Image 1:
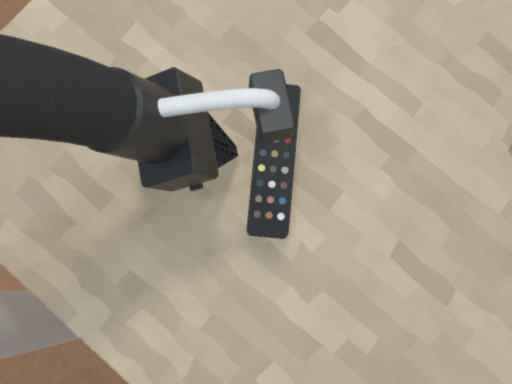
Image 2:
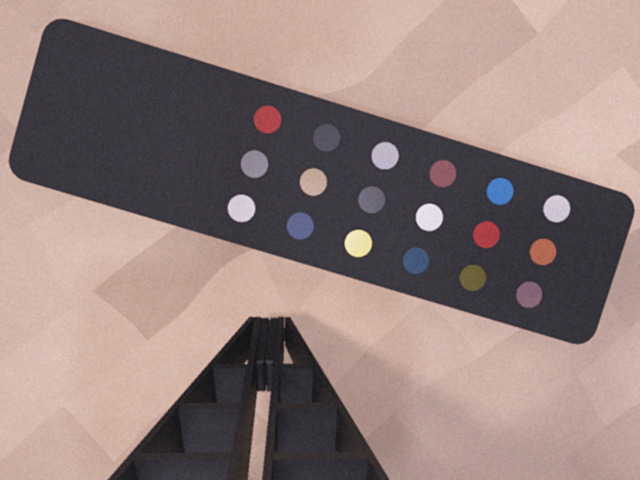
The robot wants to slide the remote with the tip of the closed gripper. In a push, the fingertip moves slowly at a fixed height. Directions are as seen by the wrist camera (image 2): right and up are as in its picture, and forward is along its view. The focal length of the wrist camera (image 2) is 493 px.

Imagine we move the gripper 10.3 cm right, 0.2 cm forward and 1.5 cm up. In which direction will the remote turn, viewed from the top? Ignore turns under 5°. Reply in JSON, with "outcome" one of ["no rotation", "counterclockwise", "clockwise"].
{"outcome": "counterclockwise"}
